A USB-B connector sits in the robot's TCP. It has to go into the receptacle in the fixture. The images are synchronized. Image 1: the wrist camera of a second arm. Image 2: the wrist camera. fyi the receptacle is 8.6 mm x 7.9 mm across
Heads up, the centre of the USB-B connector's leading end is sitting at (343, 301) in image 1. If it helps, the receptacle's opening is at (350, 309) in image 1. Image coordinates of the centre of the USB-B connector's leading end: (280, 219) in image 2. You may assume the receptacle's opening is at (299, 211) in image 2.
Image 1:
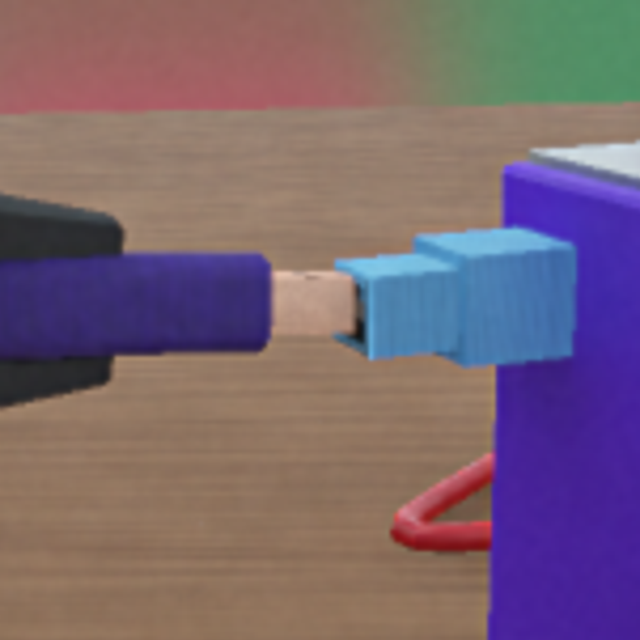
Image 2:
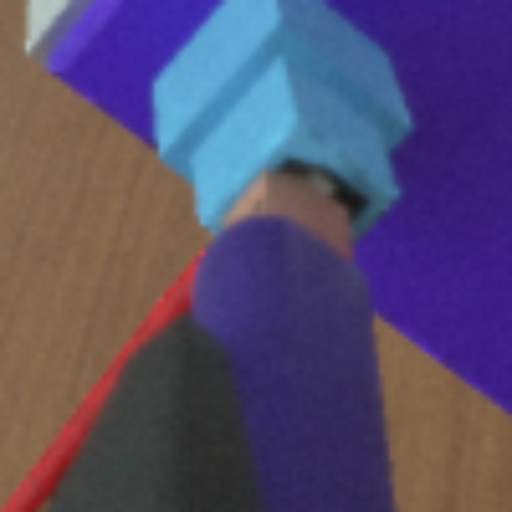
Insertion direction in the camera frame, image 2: [-0.05, -0.56, 0.83]
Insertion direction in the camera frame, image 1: [0.94, -0.11, 0.31]
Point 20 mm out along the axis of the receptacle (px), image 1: (210, 324)
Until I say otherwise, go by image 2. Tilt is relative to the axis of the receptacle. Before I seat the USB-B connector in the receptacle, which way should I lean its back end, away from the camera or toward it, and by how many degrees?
Away from the camera, by 3 degrees.
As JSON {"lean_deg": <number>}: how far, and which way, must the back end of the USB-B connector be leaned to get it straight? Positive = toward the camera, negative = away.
{"lean_deg": -3}
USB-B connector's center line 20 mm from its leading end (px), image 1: (202, 303)
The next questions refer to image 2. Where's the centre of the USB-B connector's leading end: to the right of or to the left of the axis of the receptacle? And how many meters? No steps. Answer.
0.002 m left
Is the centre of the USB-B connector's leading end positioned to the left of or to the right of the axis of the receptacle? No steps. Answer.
Left
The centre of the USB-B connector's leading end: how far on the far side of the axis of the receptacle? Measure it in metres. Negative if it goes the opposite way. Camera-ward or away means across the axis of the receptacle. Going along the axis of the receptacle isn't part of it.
0.000
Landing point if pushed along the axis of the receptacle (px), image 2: (279, 217)
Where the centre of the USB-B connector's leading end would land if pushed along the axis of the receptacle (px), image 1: (346, 301)
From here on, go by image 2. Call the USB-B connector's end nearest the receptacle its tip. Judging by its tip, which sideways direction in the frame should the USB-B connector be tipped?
Left
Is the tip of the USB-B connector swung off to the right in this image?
Yes.
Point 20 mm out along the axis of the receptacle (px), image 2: (325, 338)
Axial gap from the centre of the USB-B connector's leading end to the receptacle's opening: 0.000 m
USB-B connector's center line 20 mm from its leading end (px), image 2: (284, 339)
